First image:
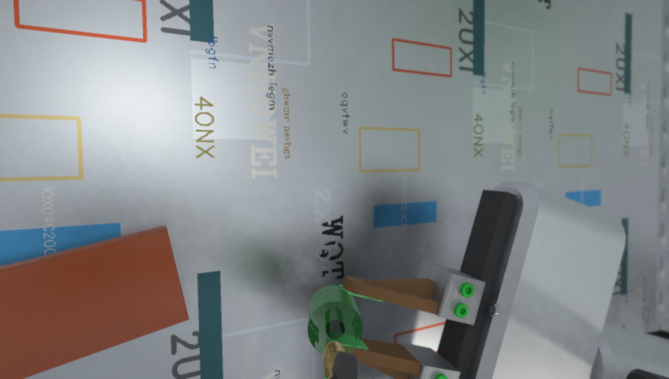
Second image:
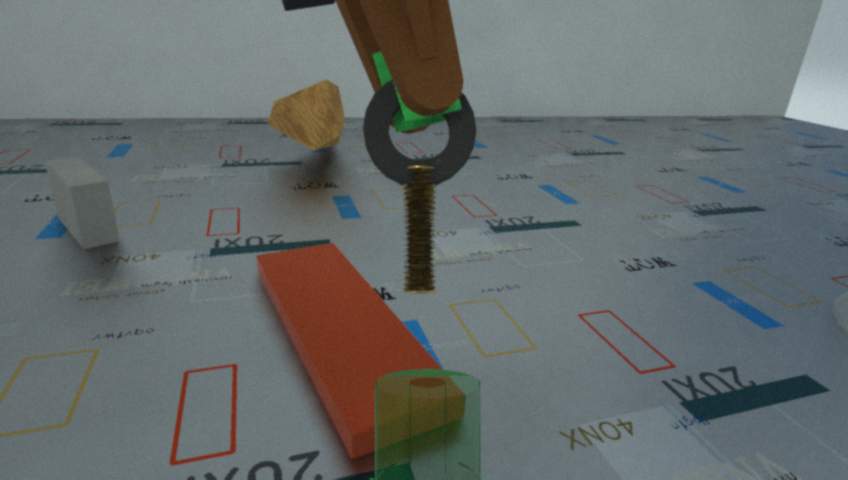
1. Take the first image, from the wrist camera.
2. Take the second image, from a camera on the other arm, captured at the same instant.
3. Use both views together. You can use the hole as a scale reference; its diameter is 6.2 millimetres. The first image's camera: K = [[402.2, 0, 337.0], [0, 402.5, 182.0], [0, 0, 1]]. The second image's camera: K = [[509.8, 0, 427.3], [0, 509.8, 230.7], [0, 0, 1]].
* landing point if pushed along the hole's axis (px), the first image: (332, 333)
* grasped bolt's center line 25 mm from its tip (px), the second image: (419, 147)
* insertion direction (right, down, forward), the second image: [0.00, 1.00, -0.02]
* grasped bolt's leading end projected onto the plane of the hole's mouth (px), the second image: (419, 381)
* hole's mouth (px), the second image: (427, 382)
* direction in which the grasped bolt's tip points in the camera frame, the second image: [0.00, 1.00, -0.02]
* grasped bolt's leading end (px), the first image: (334, 351)
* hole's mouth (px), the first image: (335, 329)
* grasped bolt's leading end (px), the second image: (419, 292)
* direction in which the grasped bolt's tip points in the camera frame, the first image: [-0.05, 0.04, 1.00]
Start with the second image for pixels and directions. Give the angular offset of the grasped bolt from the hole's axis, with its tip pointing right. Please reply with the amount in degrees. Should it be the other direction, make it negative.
0
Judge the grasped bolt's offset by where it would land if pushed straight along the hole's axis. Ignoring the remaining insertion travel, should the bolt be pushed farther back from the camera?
No.
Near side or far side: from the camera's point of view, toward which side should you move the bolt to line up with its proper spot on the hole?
Near side
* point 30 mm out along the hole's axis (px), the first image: (340, 369)
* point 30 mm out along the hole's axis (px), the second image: (427, 205)
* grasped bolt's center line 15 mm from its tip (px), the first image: (336, 374)
